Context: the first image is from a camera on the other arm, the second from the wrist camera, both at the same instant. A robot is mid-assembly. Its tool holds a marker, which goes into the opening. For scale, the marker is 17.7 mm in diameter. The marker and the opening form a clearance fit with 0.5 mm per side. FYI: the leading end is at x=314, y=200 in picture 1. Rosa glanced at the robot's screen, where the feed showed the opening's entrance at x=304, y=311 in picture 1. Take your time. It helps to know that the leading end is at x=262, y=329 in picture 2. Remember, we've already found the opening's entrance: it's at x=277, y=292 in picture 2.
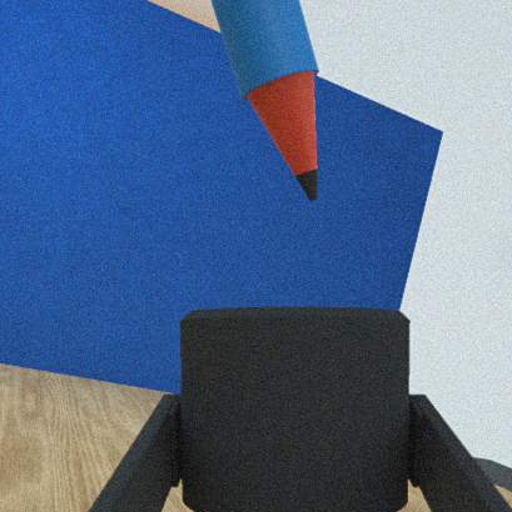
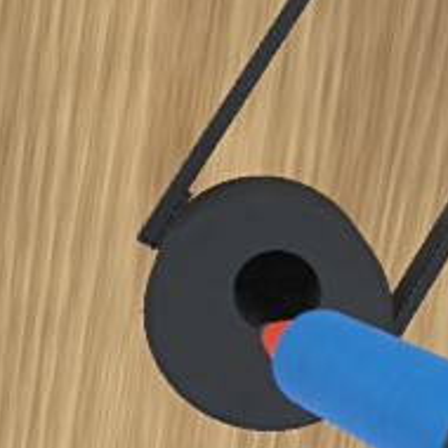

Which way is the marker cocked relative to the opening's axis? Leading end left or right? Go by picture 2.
left

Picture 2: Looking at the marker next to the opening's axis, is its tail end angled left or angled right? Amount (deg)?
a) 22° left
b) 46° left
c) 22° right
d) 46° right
c

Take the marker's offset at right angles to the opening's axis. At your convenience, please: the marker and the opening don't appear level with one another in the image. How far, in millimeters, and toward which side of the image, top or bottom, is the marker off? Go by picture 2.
Toward the bottom, 1.8 mm

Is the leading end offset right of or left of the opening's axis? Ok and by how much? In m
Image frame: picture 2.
left, 0.0041 m
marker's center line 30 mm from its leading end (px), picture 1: x=273, y=61
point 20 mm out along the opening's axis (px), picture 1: x=304, y=221
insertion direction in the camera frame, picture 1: [0.00, 1.00, 0.06]
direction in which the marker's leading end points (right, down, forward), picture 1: [0.31, 0.92, 0.26]
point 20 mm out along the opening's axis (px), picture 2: x=281, y=312
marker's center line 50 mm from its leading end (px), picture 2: x=388, y=393
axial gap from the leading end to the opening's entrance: 0.0256 m
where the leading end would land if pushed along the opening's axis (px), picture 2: x=258, y=302
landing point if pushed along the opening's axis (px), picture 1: x=313, y=312
